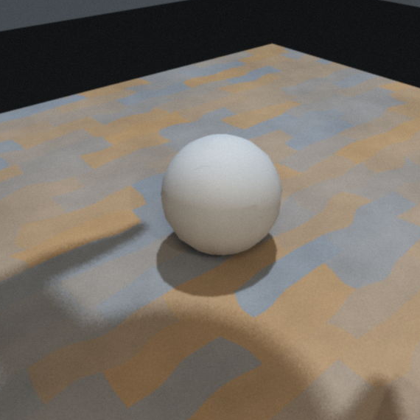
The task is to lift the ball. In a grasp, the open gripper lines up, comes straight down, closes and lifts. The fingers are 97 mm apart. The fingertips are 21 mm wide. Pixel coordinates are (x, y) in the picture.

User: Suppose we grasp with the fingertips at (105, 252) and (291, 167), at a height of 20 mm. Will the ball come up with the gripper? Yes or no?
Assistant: Yes
